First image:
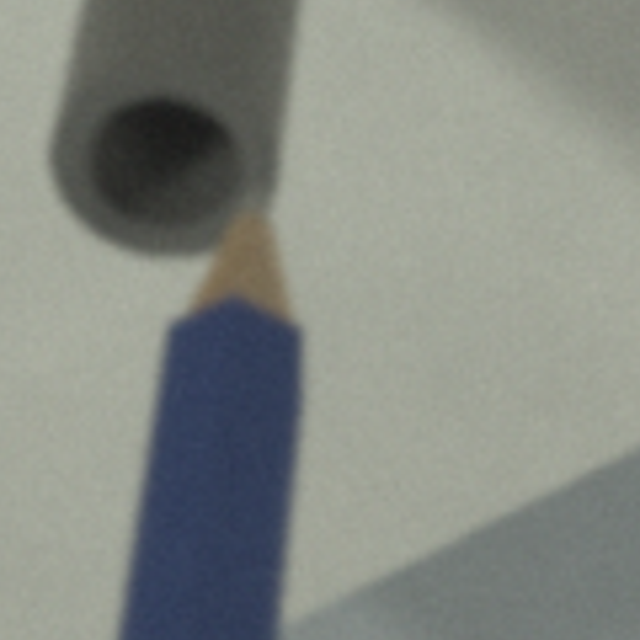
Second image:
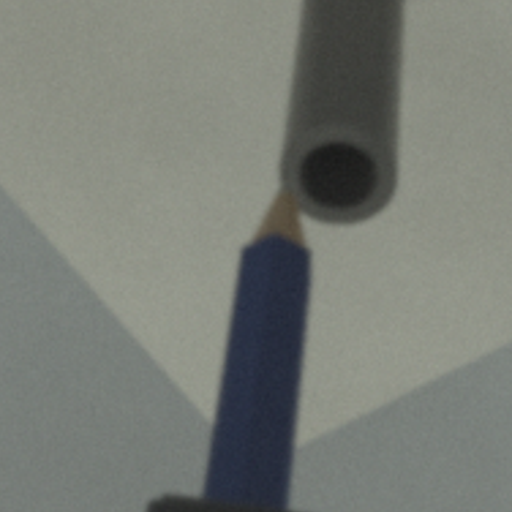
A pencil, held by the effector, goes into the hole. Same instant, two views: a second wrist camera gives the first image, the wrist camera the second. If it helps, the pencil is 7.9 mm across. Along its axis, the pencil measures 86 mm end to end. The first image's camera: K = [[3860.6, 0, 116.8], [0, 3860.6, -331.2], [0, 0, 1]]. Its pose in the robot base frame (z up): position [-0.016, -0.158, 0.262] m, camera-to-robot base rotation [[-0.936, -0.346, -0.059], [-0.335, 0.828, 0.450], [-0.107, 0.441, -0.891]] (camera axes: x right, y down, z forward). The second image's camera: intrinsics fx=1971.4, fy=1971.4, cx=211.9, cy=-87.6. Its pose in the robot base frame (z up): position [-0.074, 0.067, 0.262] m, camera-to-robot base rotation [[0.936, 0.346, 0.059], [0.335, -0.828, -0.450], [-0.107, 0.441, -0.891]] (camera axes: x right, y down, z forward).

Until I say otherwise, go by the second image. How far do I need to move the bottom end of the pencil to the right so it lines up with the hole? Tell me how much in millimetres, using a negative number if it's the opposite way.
+5

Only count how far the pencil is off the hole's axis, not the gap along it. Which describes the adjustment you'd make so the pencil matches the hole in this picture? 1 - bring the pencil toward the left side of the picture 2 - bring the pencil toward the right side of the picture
2

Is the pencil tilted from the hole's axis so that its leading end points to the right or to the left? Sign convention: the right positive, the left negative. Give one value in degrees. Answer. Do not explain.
0

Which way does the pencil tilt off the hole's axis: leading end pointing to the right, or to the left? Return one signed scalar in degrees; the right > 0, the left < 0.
0

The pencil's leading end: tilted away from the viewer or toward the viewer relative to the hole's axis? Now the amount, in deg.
0°
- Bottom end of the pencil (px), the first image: (257, 194)
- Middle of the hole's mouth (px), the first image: (164, 163)
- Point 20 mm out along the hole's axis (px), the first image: (125, 389)
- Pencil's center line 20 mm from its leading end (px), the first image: (227, 426)
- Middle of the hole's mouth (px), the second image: (338, 175)
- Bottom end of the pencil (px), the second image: (287, 181)
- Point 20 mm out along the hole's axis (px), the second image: (327, 293)
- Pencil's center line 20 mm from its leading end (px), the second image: (272, 299)
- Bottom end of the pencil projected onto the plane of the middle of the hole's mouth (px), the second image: (288, 170)
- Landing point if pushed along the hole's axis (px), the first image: (260, 173)

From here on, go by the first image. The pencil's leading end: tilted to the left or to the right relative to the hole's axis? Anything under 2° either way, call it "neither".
neither
